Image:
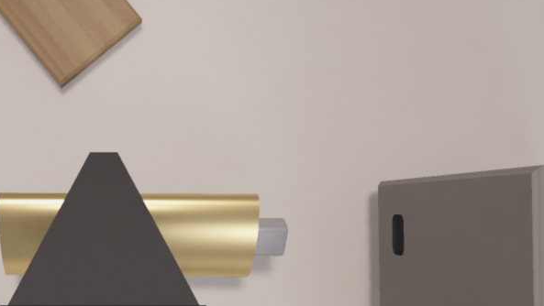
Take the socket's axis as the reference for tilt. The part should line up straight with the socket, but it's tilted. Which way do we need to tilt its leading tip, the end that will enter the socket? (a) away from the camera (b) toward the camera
b
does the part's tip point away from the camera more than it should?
yes
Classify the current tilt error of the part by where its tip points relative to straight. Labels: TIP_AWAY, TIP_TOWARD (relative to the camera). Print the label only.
TIP_AWAY
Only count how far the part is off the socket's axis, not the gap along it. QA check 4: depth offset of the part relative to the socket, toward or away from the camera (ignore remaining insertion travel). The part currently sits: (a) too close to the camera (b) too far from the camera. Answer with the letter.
b
